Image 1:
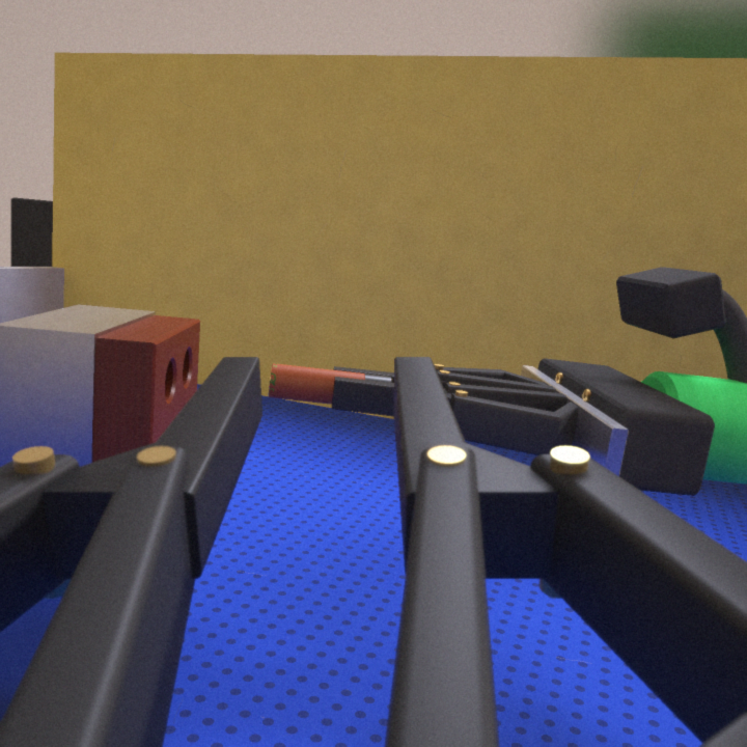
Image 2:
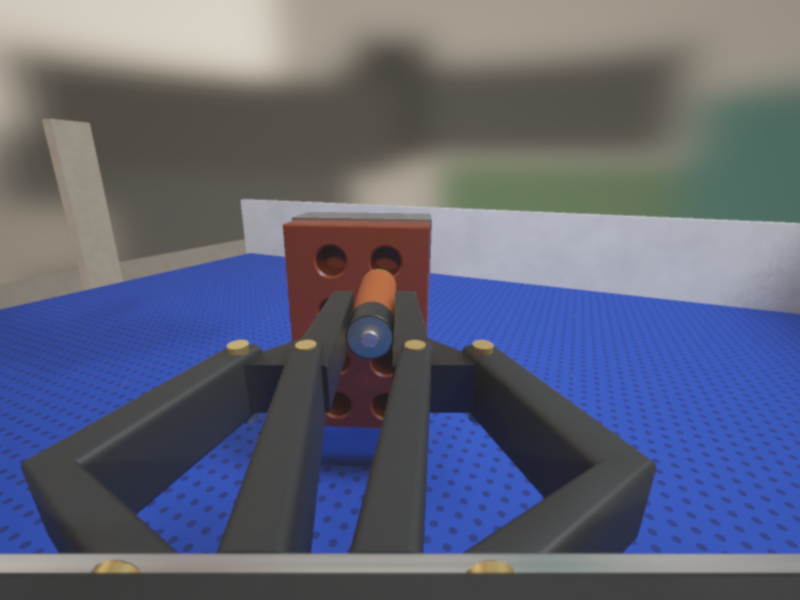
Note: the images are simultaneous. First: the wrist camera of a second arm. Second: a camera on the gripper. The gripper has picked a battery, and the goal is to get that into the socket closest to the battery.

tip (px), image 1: (270, 380)
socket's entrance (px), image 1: (187, 367)
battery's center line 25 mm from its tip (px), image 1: (330, 387)
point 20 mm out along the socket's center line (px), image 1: (236, 371)
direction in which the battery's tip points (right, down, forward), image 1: [-0.99, -0.11, -0.09]
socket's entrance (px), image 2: (385, 262)
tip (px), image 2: (378, 285)
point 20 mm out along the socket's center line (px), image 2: (381, 272)
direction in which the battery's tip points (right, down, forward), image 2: [0.00, -0.34, 0.94]
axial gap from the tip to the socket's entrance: 34.1 mm
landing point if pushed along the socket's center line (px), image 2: (385, 267)
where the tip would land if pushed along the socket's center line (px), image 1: (187, 373)
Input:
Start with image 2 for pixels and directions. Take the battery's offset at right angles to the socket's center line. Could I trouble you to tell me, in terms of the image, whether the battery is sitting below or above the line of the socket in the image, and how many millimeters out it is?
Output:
Below, 2.3 mm
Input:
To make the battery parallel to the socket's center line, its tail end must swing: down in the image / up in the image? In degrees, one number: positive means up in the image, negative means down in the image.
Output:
2
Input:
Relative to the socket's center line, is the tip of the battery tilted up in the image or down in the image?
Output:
up
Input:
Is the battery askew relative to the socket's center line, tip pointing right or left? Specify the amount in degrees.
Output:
left, 3°
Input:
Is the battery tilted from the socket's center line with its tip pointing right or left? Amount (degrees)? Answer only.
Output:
left, 3°
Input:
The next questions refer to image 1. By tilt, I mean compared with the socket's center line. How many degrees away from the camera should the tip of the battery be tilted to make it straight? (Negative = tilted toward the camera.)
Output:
3°
